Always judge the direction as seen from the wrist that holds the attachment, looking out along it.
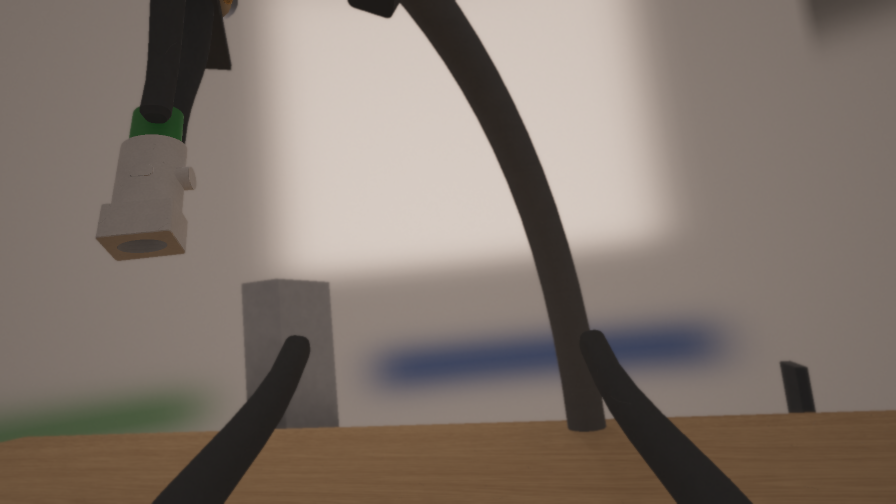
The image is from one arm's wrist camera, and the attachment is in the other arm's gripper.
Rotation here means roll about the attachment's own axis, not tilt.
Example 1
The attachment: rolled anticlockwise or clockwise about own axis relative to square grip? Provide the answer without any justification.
clockwise
